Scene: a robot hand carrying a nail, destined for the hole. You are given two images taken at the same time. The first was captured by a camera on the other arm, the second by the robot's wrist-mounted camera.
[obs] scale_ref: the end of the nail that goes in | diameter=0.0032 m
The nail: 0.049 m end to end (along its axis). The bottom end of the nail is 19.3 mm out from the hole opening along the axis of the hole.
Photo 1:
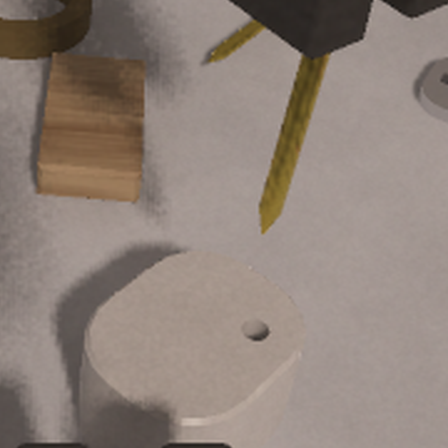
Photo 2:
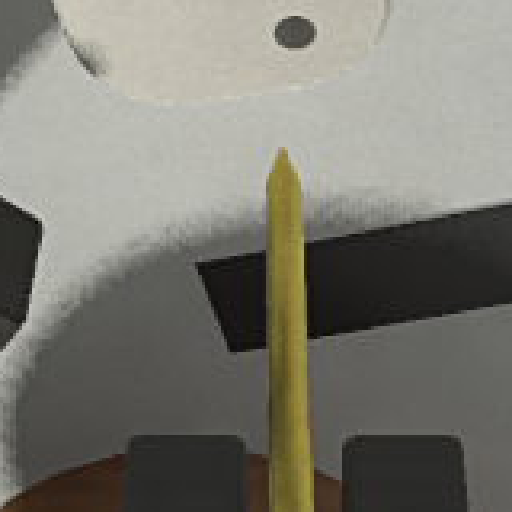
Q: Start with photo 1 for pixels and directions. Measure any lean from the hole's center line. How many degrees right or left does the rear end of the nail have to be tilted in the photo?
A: 2.4° left.

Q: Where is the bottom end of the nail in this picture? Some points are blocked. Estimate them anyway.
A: (263, 233)

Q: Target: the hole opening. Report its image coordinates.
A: (255, 330)

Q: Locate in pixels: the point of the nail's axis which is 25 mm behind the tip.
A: (305, 90)

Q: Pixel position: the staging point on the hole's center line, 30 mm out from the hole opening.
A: (292, 178)

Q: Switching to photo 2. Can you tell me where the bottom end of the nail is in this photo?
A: (282, 149)

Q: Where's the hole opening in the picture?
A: (295, 33)

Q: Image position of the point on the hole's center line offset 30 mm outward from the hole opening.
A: (297, 247)

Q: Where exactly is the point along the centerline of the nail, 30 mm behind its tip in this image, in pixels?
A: (288, 420)

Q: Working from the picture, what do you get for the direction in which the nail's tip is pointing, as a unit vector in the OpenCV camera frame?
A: [-0.02, -0.62, 0.78]

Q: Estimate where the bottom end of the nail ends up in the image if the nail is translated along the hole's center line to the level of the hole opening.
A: (281, 19)

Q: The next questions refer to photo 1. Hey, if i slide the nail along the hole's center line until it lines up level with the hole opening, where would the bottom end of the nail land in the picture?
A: (241, 326)
